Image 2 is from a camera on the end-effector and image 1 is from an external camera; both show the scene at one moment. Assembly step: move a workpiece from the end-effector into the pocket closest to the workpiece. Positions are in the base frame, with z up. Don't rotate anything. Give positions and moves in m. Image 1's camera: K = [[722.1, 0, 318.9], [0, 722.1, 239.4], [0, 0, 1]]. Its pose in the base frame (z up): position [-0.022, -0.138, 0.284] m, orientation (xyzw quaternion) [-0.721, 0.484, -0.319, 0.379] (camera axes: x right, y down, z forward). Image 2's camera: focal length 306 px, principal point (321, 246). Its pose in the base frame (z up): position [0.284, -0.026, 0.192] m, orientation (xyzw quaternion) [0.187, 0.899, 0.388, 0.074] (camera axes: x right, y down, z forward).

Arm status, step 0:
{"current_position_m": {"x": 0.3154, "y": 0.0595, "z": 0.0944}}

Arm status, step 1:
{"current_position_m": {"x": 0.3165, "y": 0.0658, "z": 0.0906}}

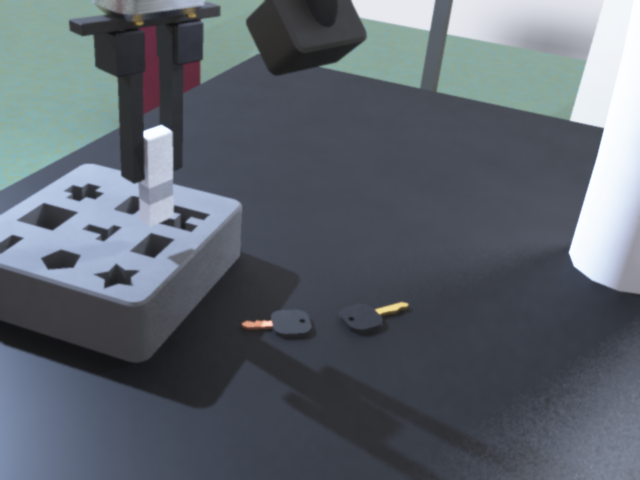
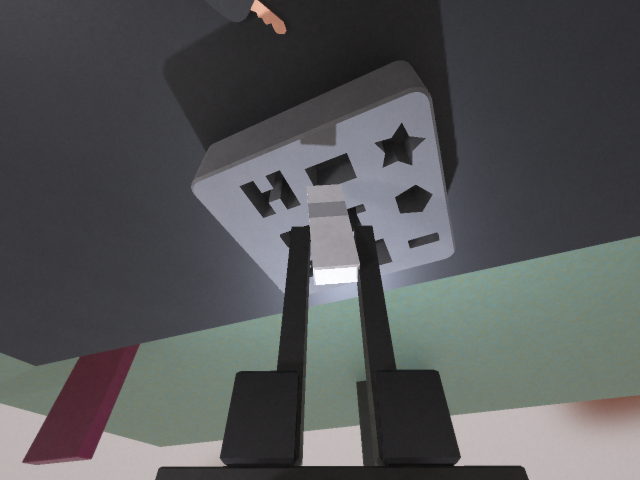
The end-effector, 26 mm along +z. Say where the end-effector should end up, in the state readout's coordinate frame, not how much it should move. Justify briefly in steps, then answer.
Now at {"x": 0.3165, "y": 0.0658, "z": 0.0906}
Move by {"x": 0.0000, "y": 0.0000, "z": 0.0260}
x: 0.3165 + 0.0000 = 0.3165
y: 0.0658 + 0.0000 = 0.0658
z: 0.0906 + 0.0260 = 0.1166
Final answer: {"x": 0.3165, "y": 0.0658, "z": 0.1166}
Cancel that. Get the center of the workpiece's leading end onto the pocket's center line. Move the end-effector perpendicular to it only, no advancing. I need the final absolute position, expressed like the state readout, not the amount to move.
{"x": 0.3122, "y": 0.0668, "z": 0.0906}
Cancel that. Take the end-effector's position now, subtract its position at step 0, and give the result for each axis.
{"x": 0.0011, "y": 0.0063, "z": -0.0038}
